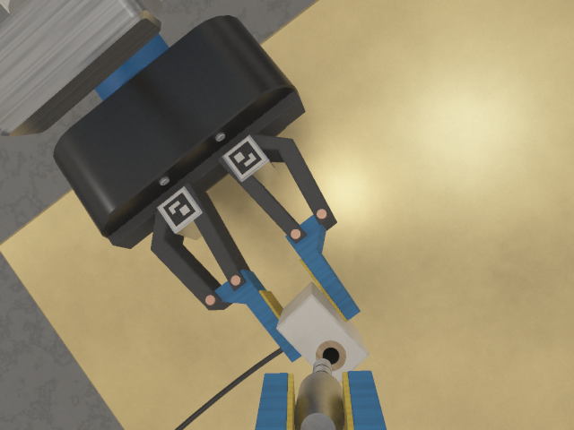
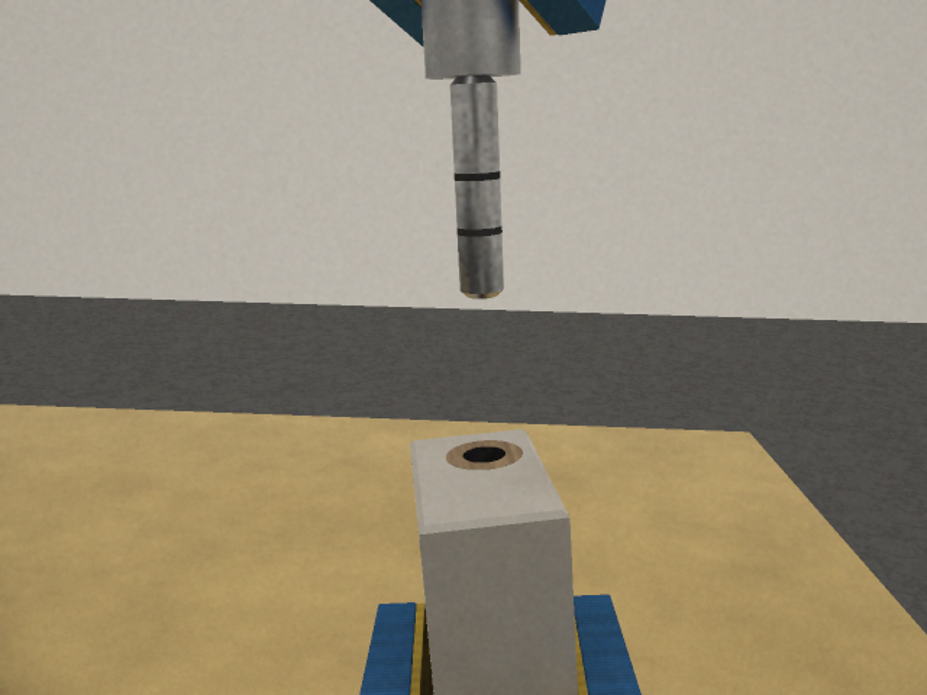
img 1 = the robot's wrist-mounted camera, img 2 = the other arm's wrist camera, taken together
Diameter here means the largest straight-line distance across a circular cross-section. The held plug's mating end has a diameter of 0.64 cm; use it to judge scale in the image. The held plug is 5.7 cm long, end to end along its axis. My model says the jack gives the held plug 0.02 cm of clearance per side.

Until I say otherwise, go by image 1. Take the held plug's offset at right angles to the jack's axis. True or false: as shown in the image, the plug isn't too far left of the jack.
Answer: False
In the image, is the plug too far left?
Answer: Yes
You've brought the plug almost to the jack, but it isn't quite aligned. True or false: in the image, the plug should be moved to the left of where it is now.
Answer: False
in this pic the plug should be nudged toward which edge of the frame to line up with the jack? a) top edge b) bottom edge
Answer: b
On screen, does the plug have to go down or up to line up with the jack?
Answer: Down
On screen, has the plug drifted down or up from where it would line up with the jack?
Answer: Up
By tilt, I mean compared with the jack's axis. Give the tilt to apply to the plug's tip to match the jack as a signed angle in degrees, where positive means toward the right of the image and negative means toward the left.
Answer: -2°
